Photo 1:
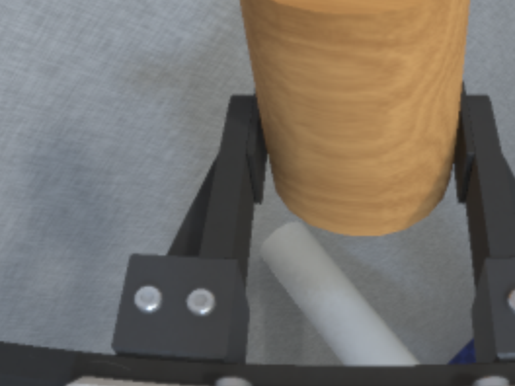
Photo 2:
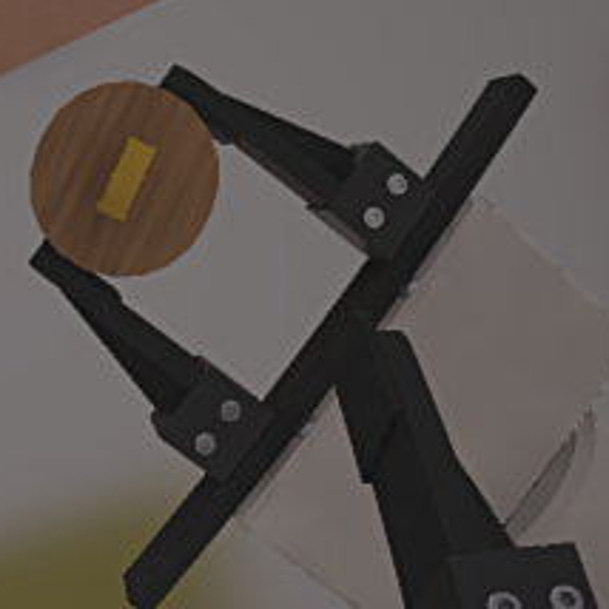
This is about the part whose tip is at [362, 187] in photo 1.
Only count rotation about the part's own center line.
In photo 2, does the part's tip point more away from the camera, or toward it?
Toward

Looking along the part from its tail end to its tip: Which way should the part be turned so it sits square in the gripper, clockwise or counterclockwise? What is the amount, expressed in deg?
Counterclockwise, 12.3 degrees

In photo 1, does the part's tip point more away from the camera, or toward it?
Away

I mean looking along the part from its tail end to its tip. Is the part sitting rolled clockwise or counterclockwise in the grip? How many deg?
Clockwise, 12.3 degrees

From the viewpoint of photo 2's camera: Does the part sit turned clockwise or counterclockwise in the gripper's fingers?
Counterclockwise
